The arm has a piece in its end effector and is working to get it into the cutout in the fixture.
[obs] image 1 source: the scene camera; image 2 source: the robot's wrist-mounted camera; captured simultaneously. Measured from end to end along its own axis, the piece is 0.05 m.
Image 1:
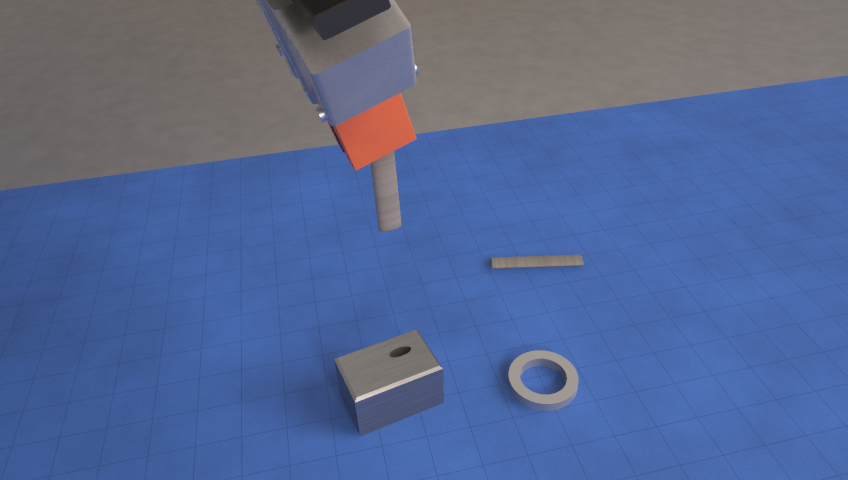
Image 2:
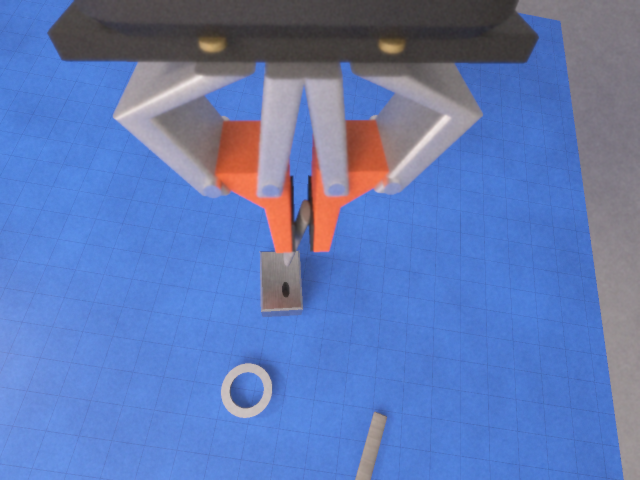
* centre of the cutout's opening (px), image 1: (400, 351)
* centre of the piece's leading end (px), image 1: (390, 228)
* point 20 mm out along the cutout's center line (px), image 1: (397, 318)
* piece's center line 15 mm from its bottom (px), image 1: (386, 192)
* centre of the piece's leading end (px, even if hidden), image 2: (287, 257)
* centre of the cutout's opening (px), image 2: (285, 289)
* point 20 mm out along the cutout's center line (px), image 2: (286, 281)
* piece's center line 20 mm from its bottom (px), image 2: (293, 242)
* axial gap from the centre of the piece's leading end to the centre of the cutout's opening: 65.2 mm
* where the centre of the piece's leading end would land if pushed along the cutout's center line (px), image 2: (285, 289)
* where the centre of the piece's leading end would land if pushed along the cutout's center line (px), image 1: (400, 351)

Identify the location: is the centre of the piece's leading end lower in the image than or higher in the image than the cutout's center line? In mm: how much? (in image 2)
0.1 mm lower
